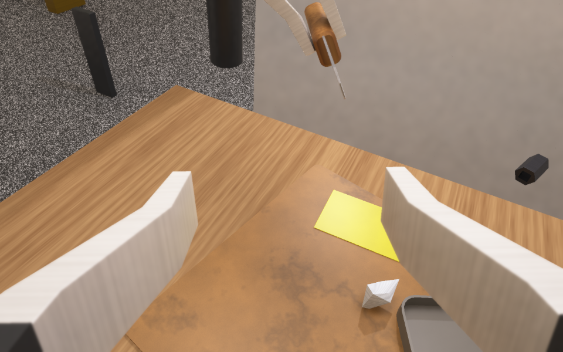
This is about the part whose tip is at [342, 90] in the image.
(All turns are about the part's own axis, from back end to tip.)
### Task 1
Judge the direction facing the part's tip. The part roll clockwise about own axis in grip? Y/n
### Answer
Yes
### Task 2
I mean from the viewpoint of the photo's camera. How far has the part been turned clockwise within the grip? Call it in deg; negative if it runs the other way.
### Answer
7
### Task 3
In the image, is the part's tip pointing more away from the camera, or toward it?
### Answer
Toward
